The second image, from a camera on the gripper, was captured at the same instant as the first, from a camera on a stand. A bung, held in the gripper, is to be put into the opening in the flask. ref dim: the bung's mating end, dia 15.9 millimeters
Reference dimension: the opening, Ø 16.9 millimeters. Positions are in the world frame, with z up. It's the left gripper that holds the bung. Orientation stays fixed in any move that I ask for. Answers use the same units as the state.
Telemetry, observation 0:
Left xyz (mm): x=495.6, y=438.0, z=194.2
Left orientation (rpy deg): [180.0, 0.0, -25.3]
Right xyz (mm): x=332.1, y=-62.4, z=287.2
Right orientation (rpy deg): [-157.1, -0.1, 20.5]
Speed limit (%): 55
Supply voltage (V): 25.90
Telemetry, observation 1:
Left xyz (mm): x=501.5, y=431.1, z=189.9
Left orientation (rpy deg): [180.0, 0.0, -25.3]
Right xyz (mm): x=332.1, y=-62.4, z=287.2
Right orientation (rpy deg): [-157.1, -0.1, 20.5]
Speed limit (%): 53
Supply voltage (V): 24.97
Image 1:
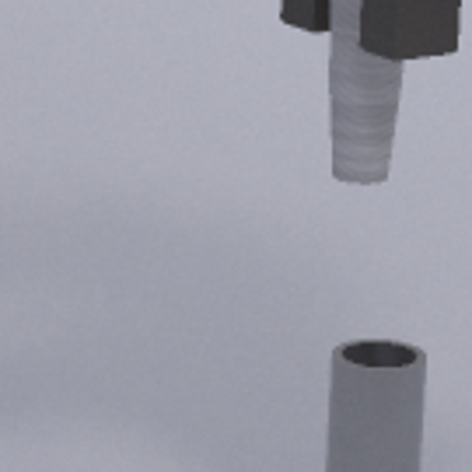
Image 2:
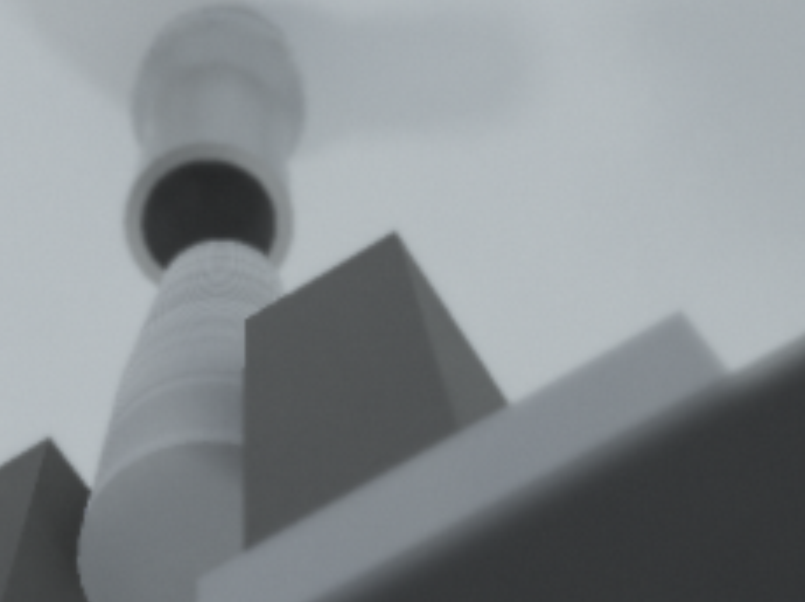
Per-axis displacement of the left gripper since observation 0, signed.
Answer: x=5.9, y=-6.9, z=-4.3

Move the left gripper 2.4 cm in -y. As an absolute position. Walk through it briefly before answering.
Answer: Now at x=501.5, y=431.1, z=189.9
Move by x=0.0, y=-24.0, z=0.0
x: 501.5 + 0.0 = 501.5
y: 431.1 - 24.0 = 407.1
z: 189.9 + 0.0 = 189.9
Final answer: x=501.5, y=407.1, z=189.9
